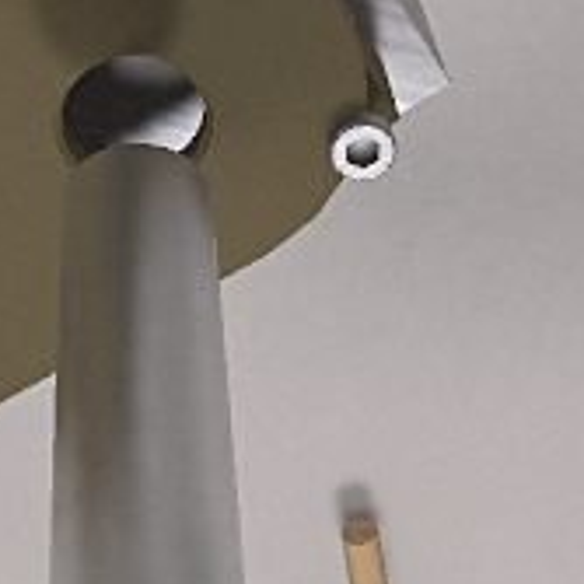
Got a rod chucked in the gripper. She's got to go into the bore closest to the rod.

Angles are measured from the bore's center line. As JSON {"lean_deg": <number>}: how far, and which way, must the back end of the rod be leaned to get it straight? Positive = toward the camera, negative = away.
{"lean_deg": 6}
